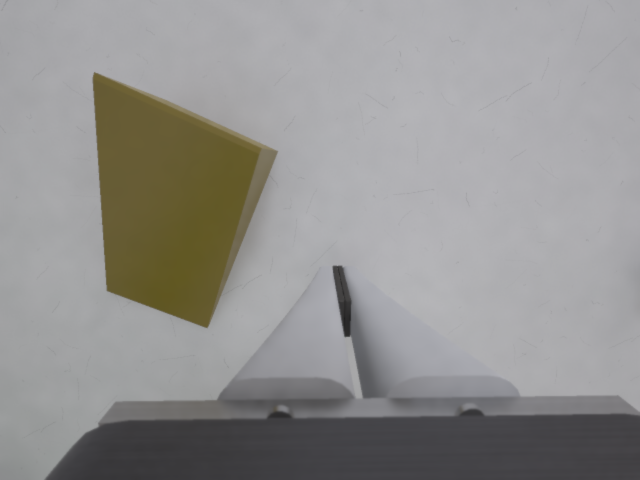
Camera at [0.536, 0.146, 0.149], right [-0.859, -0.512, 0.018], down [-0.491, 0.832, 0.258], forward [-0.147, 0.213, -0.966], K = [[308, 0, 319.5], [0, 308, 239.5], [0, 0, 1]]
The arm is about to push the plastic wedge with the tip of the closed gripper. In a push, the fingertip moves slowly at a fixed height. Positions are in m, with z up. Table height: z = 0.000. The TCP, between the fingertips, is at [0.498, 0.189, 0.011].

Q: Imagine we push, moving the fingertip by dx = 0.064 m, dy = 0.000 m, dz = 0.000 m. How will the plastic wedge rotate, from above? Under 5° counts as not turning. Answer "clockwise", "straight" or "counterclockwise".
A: straight
